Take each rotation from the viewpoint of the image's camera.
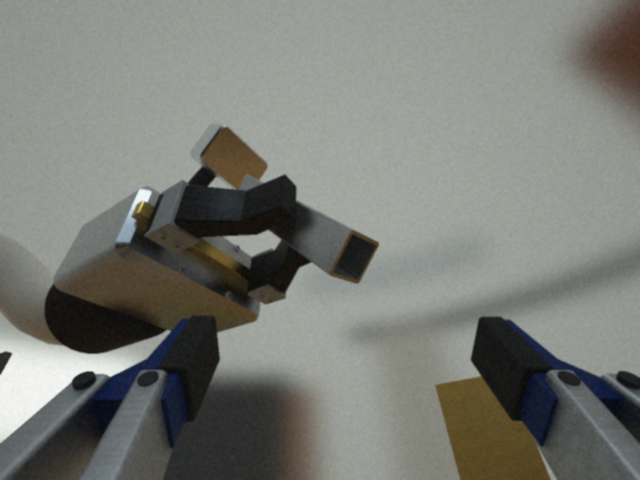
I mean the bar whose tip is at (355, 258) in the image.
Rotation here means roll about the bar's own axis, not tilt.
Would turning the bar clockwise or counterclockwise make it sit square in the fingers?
Clockwise
